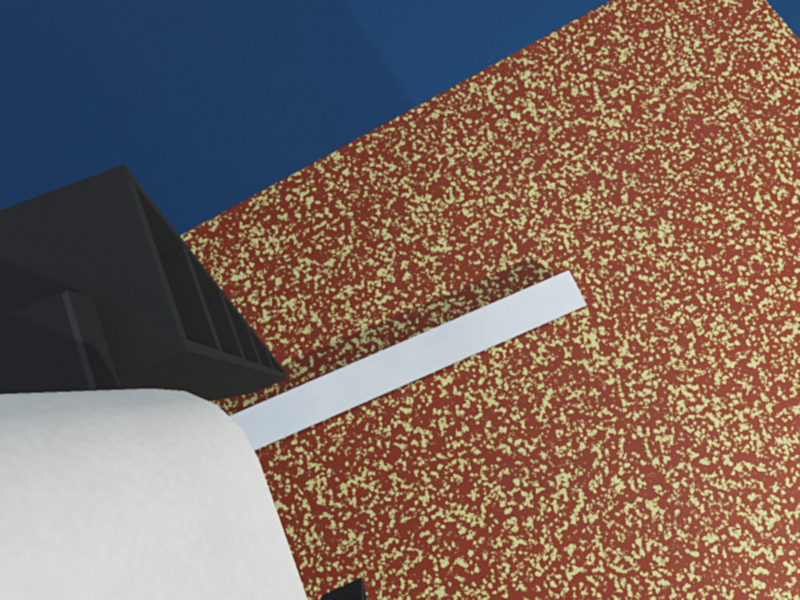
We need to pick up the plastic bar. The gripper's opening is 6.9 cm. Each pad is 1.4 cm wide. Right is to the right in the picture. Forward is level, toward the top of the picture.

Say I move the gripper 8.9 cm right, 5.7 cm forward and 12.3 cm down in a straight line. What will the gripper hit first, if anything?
Nothing
